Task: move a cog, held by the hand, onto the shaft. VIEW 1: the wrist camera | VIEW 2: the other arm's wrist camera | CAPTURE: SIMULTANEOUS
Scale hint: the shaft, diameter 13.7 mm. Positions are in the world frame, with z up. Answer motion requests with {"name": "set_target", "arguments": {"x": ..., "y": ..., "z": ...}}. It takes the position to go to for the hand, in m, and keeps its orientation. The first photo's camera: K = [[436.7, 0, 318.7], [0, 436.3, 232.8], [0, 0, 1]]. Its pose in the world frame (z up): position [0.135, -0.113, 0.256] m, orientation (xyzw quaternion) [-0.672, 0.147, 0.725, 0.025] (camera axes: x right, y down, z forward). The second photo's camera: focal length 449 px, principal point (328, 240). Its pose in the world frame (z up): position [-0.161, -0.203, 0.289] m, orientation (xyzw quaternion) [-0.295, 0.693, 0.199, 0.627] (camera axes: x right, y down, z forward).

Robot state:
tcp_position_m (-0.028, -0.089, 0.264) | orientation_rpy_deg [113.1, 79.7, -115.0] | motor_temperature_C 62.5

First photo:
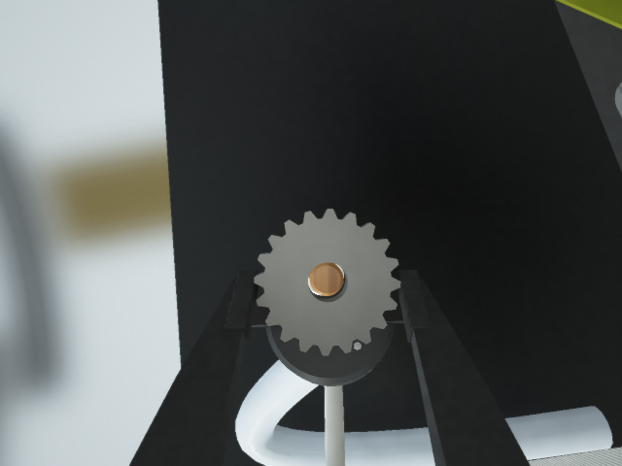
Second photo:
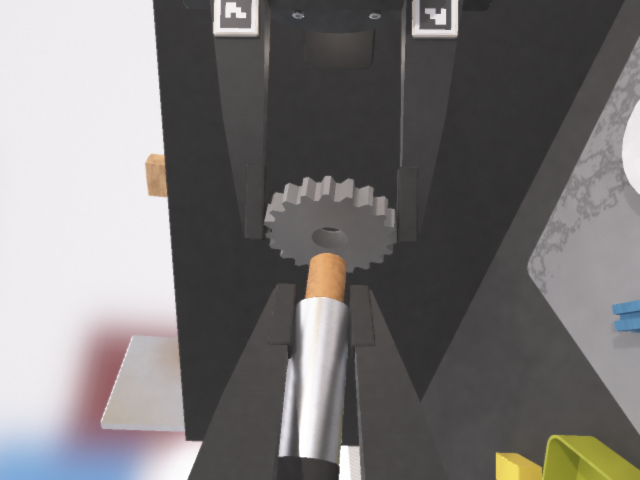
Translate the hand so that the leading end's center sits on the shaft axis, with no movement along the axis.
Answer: {"name": "set_target", "arguments": {"x": -0.028, "y": -0.090, "z": 0.263}}
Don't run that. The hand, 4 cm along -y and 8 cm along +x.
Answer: {"name": "set_target", "arguments": {"x": 0.052, "y": -0.129, "z": 0.264}}
